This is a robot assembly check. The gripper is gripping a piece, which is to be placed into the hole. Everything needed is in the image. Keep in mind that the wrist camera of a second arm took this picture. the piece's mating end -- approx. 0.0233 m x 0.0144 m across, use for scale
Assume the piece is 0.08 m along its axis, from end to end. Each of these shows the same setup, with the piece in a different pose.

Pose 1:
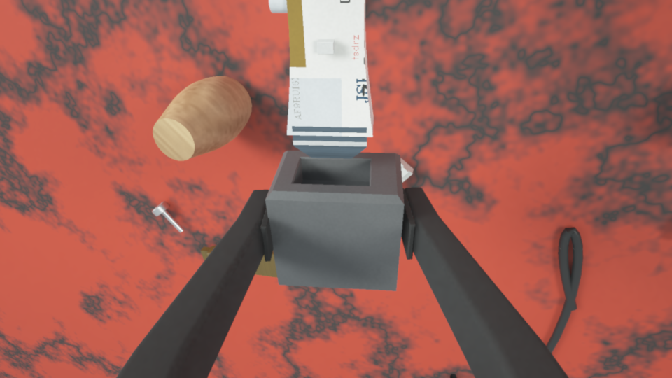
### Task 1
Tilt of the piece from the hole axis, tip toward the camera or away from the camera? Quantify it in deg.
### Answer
0°
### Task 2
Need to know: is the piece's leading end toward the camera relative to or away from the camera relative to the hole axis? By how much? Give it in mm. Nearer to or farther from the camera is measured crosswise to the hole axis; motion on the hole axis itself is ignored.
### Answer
0.0 mm
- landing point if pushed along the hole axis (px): [333, 170]
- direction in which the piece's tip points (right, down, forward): [0.02, 0.82, 0.57]

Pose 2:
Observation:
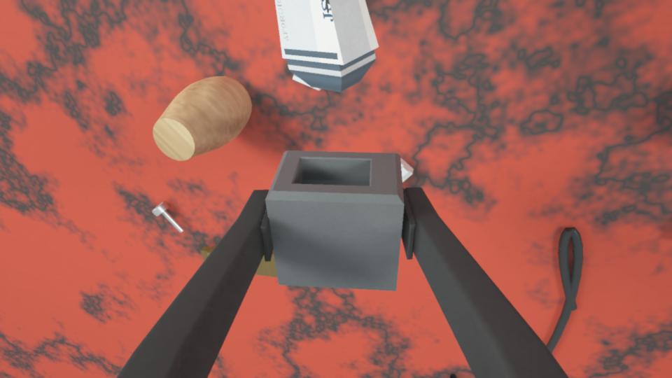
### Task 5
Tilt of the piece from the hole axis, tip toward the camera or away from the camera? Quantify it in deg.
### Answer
toward, 1°
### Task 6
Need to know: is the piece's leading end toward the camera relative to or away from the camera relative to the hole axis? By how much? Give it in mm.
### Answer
away, 1.4 mm
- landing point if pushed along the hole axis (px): [337, 168]
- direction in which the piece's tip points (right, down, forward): [0.19, 0.81, 0.55]

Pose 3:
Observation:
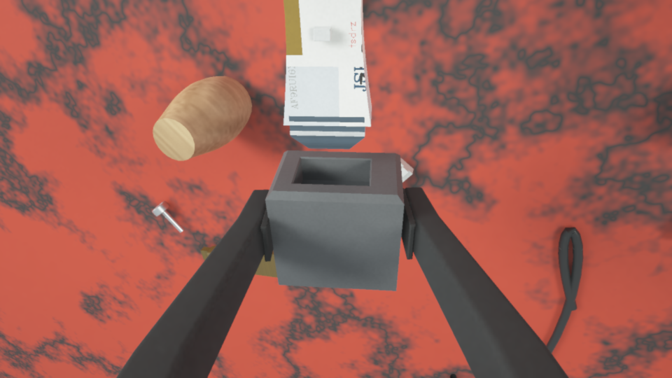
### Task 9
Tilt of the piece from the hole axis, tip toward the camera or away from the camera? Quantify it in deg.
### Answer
0°
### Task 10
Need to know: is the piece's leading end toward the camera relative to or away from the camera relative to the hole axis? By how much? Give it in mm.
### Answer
away, 0.1 mm
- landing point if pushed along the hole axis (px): [331, 170]
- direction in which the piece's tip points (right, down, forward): [0.02, 0.82, 0.57]

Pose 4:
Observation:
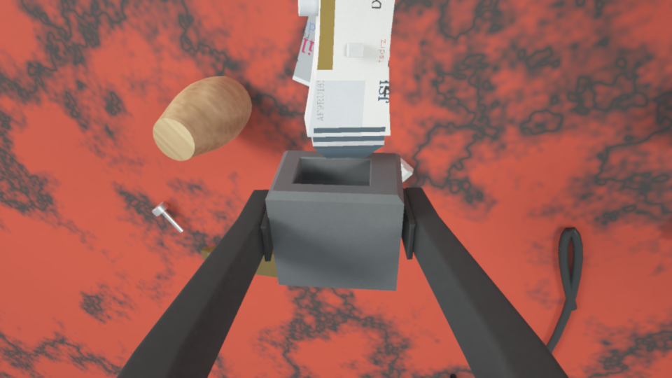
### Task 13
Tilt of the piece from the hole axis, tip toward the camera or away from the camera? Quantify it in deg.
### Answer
toward, 1°
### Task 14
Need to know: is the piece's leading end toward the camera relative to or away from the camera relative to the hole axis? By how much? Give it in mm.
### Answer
away, 3.2 mm
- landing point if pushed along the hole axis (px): [344, 165]
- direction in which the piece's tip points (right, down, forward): [-0.05, 0.83, 0.56]

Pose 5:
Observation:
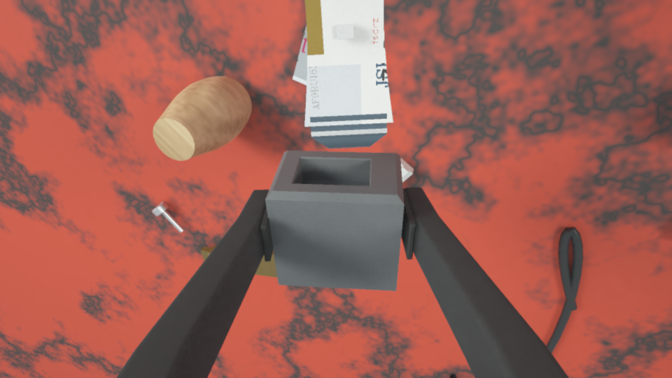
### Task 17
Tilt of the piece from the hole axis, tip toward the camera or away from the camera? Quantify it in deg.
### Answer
0°
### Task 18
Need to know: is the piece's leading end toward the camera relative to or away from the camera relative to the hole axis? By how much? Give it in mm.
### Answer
toward, 0.6 mm
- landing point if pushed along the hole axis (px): [349, 171]
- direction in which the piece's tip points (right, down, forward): [0.05, 0.82, 0.57]

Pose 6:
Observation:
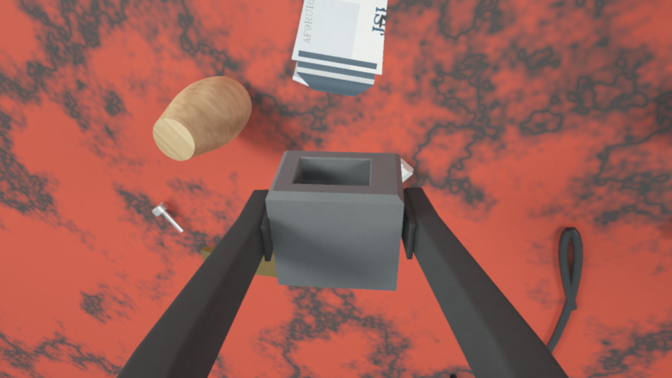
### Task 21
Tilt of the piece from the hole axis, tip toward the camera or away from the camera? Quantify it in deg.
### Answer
away, 3°
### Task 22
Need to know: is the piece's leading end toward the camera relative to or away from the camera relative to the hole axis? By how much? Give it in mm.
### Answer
away, 6.2 mm
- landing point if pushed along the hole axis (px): [336, 161]
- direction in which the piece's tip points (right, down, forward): [-0.14, 0.78, 0.61]
